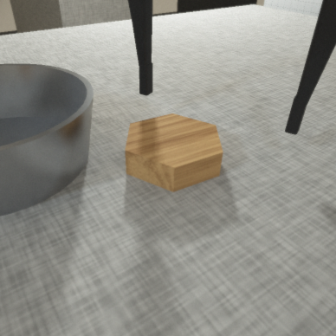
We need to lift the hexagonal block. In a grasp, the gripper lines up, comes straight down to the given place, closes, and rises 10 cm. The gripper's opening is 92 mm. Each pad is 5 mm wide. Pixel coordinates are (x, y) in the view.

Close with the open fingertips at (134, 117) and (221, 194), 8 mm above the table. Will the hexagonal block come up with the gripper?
Yes
